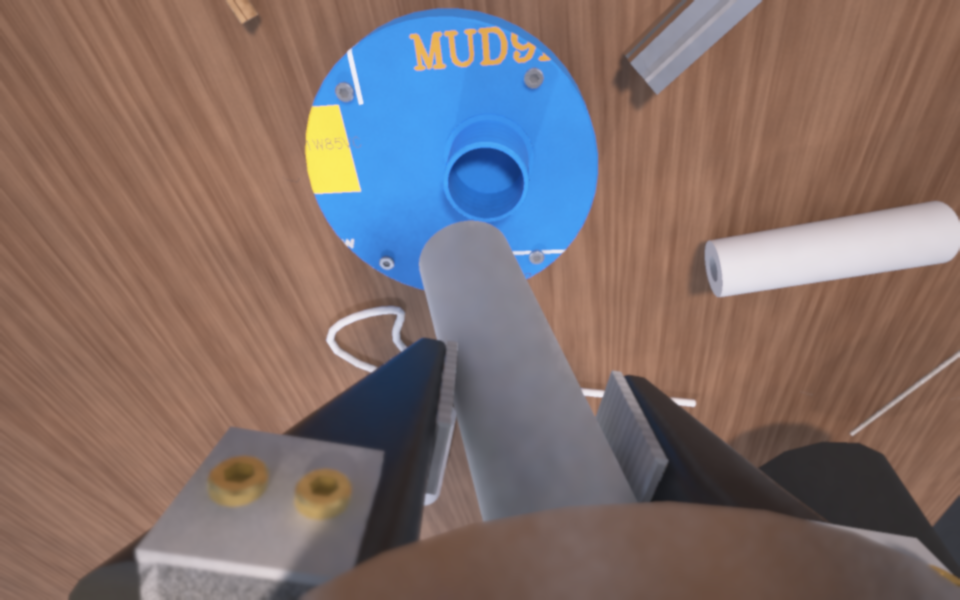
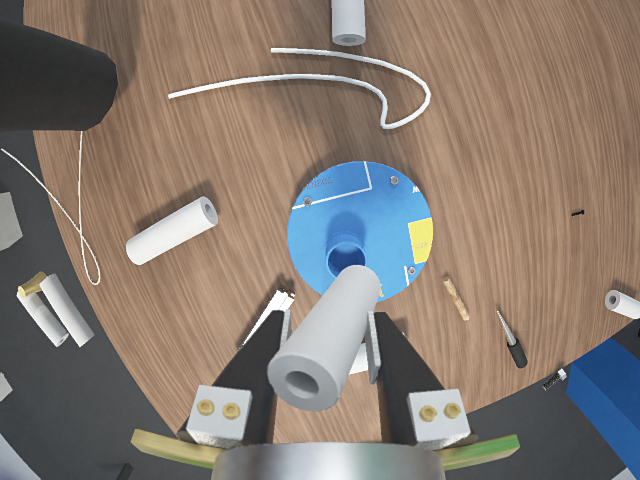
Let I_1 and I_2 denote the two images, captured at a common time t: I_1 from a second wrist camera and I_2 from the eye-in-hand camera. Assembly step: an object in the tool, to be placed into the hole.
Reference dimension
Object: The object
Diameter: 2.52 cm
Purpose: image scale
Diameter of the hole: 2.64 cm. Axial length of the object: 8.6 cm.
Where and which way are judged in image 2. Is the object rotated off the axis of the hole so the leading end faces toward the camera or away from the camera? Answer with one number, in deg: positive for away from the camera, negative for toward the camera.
5

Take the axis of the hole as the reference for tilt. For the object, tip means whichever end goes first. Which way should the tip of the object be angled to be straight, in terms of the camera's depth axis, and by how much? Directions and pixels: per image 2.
Toward the camera, 5°

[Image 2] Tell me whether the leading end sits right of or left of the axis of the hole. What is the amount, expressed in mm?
right, 3.4 mm

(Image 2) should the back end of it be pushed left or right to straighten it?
right

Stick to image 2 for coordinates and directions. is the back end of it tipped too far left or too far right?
left
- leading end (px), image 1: (465, 260)
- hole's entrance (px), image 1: (485, 184)
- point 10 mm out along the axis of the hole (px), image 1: (484, 198)
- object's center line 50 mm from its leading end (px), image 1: (520, 408)
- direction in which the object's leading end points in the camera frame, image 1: [-0.24, -0.65, 0.72]
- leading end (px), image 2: (358, 286)
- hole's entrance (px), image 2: (346, 262)
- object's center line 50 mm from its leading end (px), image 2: (333, 331)
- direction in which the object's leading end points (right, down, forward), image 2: [0.32, -0.24, 0.92]
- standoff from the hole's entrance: 45.4 mm
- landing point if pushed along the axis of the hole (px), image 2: (351, 260)
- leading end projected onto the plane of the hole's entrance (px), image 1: (476, 185)

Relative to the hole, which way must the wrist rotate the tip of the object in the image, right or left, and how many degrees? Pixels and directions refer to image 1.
Right, 18 degrees
